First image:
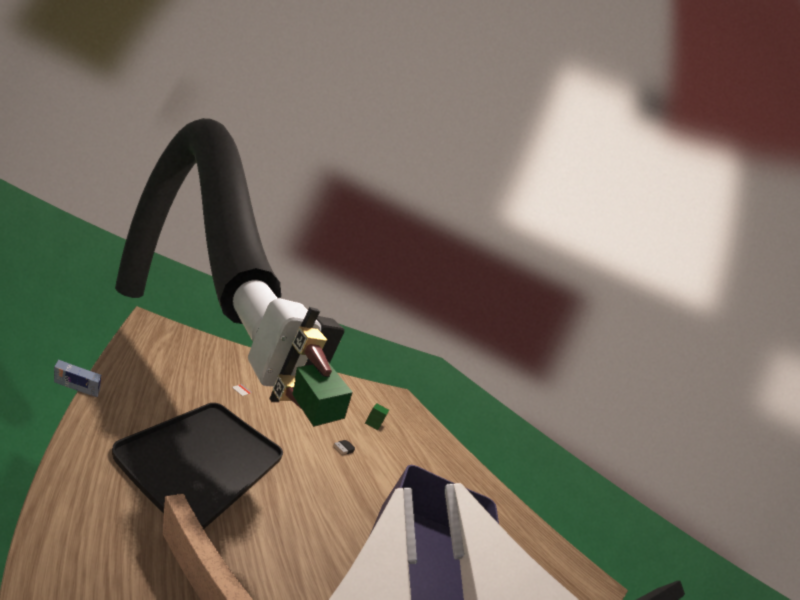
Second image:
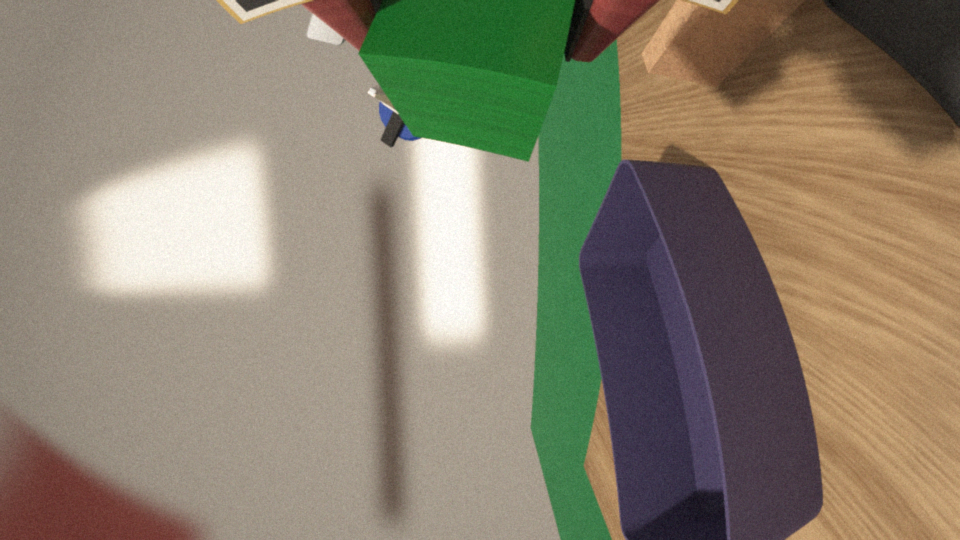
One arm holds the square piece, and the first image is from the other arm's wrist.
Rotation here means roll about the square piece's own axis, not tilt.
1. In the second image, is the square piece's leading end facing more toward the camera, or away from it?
away
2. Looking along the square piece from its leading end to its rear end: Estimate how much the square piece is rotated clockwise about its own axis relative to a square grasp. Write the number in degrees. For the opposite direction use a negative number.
-15
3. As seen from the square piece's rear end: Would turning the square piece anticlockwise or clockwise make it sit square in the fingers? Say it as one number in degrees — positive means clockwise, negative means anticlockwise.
-15
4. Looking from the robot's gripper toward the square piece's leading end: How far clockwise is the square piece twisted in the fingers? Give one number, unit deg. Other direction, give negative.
15
